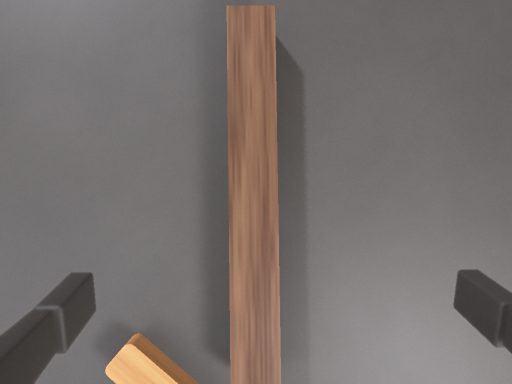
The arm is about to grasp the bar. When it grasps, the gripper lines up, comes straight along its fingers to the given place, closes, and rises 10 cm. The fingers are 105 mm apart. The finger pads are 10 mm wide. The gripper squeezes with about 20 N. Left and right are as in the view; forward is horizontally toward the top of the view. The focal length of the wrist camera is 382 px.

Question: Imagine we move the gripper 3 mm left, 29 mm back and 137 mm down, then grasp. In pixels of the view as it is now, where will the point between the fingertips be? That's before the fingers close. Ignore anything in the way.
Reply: (253, 290)

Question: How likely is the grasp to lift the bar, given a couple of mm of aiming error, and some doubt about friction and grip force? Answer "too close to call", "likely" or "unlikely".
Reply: likely

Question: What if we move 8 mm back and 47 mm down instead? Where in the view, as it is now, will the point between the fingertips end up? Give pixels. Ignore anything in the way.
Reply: (267, 284)

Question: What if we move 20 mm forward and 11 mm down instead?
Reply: (274, 221)

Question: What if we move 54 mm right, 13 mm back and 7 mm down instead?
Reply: (449, 325)

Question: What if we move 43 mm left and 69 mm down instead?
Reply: (172, 259)

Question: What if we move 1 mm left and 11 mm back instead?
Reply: (274, 327)

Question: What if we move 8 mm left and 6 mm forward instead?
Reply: (248, 270)

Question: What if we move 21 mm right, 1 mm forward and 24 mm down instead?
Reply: (330, 271)

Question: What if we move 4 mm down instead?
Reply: (276, 287)
